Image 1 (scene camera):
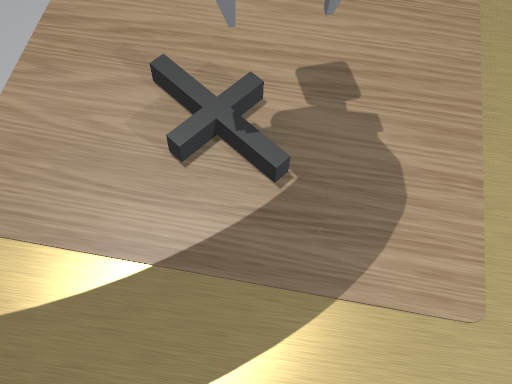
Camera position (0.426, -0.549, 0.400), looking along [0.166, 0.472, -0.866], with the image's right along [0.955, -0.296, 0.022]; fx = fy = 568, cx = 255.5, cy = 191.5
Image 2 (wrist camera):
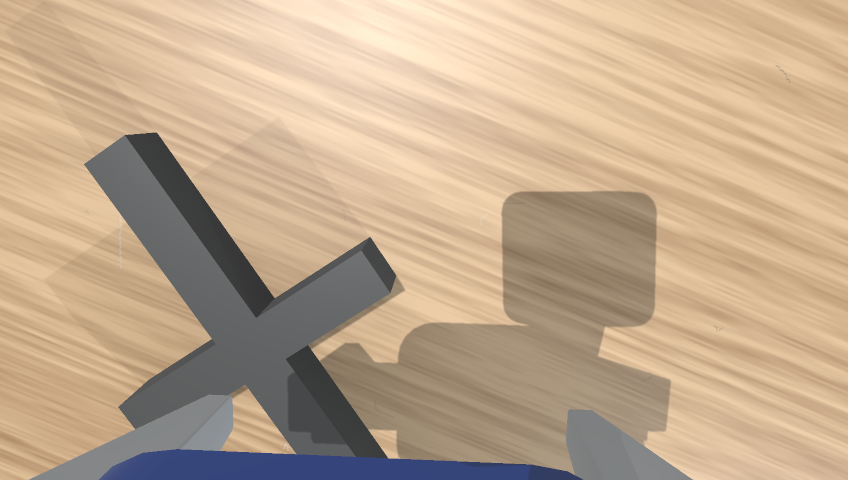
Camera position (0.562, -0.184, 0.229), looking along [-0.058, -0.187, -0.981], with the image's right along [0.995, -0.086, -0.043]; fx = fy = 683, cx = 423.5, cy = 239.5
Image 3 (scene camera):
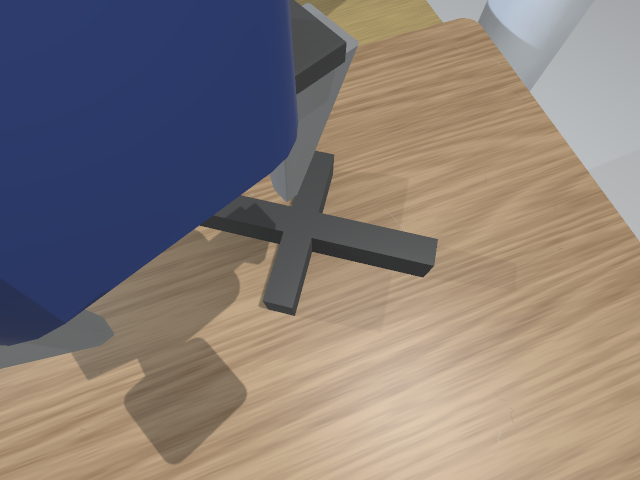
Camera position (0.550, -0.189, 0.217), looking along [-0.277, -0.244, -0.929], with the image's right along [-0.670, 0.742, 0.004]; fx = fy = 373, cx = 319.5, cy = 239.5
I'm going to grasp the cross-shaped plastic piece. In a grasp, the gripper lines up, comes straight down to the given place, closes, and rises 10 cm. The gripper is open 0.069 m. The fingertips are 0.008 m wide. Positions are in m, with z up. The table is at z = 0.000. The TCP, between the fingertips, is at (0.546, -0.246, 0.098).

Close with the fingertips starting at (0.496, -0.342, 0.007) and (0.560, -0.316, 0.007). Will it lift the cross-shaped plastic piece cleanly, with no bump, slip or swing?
No
